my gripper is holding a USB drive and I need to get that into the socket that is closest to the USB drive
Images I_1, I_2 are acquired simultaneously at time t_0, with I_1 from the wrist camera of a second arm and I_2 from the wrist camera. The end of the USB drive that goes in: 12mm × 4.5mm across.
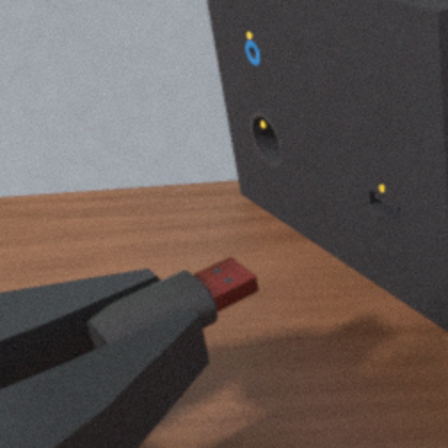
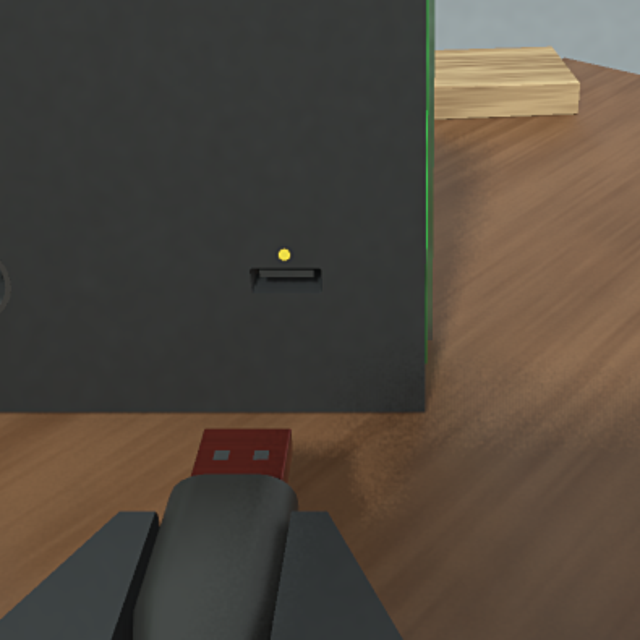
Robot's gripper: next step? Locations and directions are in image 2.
It's lined up and straight, so push it straight in.

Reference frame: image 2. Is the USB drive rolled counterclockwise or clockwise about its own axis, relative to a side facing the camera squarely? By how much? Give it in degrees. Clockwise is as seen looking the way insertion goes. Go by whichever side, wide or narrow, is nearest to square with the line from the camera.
Counterclockwise, 14°
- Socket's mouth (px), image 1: [384, 205]
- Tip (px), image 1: [245, 273]
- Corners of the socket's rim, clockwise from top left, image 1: [368, 189], [399, 205], [401, 223], [370, 205]
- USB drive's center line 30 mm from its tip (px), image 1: [129, 330]
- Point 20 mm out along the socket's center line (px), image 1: [323, 235]
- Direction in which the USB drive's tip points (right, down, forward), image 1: [0.78, -0.35, 0.52]
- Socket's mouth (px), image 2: [286, 280]
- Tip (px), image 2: [249, 440]
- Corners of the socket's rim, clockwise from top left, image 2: [249, 267], [321, 267], [322, 293], [251, 293]
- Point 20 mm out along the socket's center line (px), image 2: [271, 345]
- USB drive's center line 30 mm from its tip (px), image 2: [208, 619]
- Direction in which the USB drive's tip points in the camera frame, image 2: [0.00, -0.43, 0.90]
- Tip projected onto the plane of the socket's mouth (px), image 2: [286, 279]
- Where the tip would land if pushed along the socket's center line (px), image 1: [384, 205]

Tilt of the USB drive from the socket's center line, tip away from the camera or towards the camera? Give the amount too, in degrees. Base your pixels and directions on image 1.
0°
